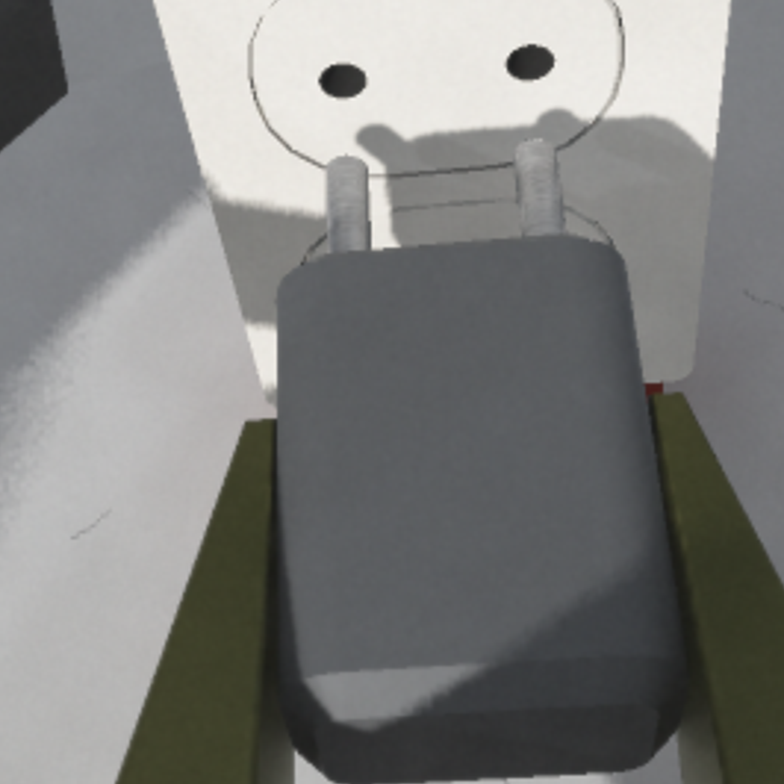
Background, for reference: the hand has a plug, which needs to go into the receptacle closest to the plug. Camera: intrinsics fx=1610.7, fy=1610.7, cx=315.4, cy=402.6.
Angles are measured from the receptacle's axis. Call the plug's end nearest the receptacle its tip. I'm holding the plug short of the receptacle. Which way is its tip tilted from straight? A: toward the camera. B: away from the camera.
A

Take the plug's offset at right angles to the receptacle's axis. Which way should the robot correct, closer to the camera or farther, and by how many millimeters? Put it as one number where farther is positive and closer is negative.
-4.8 mm

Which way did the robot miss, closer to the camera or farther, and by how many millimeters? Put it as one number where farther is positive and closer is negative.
+4.8 mm

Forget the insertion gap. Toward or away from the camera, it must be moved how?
Toward the camera
